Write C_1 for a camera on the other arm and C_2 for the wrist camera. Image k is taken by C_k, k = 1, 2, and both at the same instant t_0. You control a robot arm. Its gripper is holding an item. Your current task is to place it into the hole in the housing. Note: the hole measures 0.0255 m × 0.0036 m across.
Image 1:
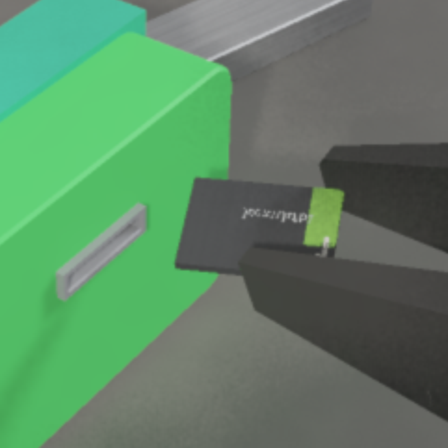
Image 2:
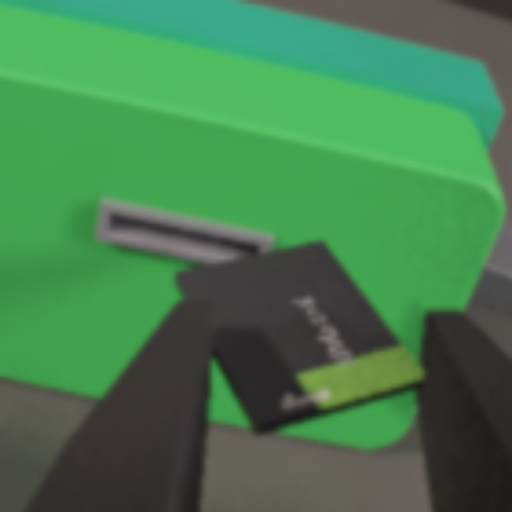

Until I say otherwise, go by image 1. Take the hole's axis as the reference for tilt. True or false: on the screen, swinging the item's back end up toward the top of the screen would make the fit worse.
True

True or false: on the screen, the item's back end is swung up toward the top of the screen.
True

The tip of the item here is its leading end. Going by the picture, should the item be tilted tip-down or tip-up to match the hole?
tip-up

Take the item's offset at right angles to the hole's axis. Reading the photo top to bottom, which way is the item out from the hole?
Toward the top

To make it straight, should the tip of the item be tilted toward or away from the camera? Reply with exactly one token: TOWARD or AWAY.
AWAY

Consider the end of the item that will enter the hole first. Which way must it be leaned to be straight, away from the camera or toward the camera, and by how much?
Away from the camera, 16.0°

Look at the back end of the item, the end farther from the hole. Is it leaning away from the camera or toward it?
Away
